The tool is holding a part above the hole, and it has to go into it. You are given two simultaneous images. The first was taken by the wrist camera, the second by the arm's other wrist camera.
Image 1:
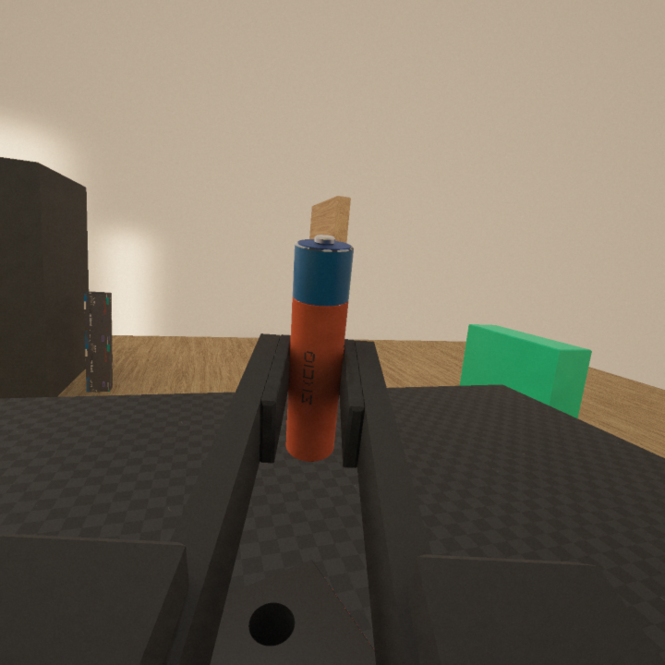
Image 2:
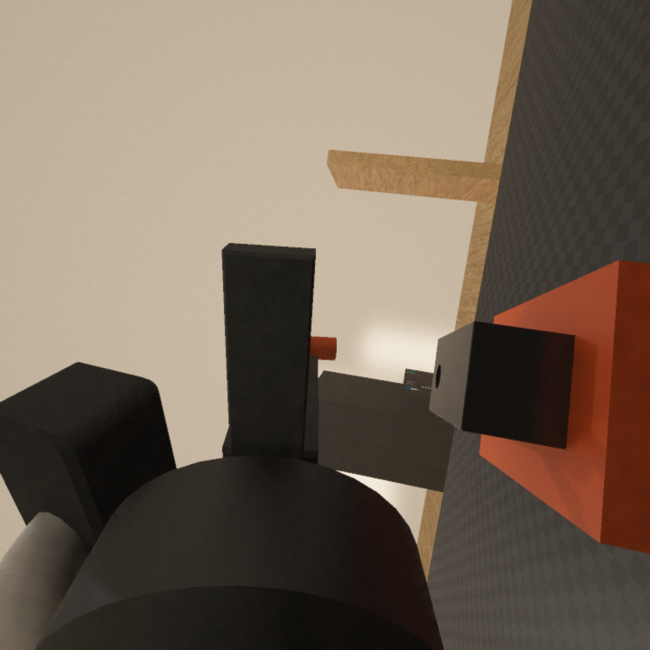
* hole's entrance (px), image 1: (272, 623)
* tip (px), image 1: (310, 446)
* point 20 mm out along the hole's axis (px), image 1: (277, 549)
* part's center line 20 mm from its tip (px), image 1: (315, 364)
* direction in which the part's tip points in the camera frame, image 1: [-0.08, 0.93, 0.37]
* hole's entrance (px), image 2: (438, 376)
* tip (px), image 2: (335, 349)
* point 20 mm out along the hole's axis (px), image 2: (392, 369)
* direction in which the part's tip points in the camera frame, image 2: [1.00, 0.06, 0.05]
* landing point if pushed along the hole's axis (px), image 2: (440, 365)
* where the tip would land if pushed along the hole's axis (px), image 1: (295, 625)
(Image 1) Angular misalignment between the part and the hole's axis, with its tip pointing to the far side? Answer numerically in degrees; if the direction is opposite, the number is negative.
12
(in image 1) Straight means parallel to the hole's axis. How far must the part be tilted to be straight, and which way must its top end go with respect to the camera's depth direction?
12 degrees, top end away from the camera
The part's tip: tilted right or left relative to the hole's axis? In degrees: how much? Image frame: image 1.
1 deg right
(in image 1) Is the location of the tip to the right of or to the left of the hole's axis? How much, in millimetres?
5.6 mm right
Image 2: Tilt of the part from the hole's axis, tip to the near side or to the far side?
far side
